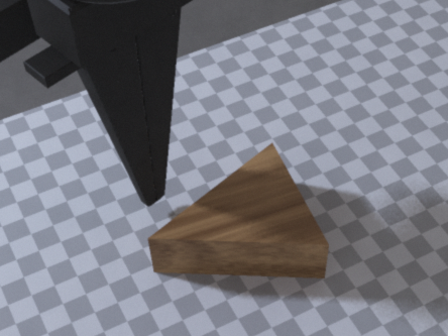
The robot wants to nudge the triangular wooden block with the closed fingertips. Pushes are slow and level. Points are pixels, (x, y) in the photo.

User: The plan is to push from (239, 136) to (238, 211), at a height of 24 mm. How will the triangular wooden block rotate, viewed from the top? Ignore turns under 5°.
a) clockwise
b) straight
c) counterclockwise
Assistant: b
